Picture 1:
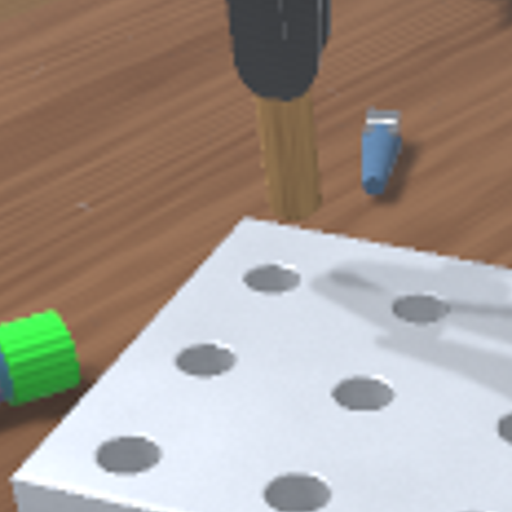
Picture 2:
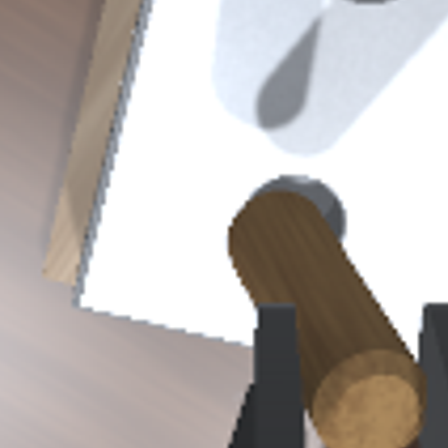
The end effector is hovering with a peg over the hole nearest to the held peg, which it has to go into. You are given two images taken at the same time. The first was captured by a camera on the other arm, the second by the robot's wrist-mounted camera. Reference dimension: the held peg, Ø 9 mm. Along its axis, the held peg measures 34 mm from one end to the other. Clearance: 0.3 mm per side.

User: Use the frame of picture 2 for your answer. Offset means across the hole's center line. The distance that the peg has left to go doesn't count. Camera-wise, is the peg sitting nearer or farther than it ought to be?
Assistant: nearer

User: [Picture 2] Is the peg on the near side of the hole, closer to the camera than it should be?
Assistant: Yes

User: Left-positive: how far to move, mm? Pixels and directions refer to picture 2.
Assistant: -1.9 mm

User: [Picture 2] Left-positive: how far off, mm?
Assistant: 1.9 mm

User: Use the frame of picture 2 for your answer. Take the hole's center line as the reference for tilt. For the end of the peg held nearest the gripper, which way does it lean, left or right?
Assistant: right

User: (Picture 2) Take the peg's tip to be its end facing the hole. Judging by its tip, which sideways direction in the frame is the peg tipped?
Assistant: Left

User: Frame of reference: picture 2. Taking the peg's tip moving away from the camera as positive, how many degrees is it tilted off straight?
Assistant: -2°
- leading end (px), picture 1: (295, 208)
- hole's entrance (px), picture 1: (272, 277)
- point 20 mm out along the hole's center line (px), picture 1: (265, 170)
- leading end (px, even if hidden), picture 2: (272, 232)
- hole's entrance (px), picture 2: (293, 224)
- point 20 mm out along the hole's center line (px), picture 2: (300, 314)
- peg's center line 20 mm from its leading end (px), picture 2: (329, 331)
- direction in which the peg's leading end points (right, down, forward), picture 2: [-0.20, -0.39, 0.90]
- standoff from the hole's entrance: 12.3 mm
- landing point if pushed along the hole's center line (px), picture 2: (270, 182)
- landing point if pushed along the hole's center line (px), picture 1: (299, 272)
